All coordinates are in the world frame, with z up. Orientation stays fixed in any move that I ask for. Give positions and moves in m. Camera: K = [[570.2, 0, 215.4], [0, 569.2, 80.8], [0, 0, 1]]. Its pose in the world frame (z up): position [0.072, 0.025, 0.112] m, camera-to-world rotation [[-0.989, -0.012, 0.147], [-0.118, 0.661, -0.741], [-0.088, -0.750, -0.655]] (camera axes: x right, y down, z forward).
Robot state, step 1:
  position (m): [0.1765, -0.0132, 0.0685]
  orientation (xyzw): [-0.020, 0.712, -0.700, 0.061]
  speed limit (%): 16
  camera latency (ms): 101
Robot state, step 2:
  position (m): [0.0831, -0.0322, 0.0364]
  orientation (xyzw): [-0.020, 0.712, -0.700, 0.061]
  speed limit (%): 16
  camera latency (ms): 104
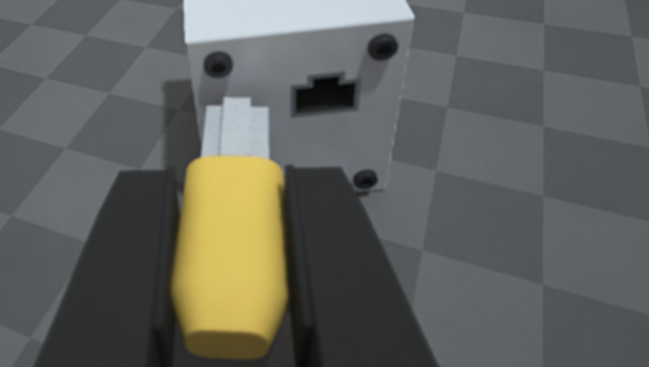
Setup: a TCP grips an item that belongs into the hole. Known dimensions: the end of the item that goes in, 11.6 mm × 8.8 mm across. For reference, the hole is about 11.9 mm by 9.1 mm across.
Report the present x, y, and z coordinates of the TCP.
[0.0831, -0.0322, 0.0364]
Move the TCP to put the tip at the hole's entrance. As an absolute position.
[0.0662, -0.0397, 0.0351]
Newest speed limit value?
16%
